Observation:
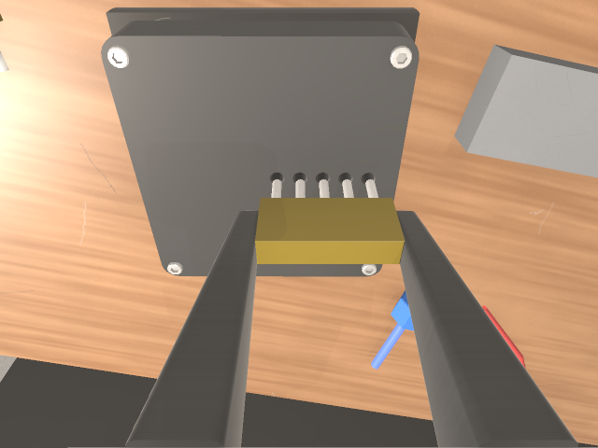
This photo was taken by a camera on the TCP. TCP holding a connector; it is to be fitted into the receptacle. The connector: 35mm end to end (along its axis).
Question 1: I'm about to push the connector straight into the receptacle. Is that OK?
Yes. It's lined up and straight, so slide it straight in.
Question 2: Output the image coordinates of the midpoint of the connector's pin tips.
(323, 183)
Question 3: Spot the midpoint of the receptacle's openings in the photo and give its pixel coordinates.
(322, 178)
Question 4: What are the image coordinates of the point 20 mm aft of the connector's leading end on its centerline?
(326, 219)
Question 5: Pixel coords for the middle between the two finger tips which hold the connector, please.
(326, 216)
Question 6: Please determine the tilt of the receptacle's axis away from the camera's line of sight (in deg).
33.4°
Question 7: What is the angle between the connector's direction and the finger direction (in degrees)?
0.0°
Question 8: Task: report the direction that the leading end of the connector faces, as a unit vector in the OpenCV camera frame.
[0.00, -0.64, 0.77]
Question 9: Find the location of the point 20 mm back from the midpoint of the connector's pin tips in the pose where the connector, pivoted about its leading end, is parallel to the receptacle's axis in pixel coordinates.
(326, 219)
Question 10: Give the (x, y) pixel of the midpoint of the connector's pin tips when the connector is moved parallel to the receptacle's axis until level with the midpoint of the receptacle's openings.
(323, 177)
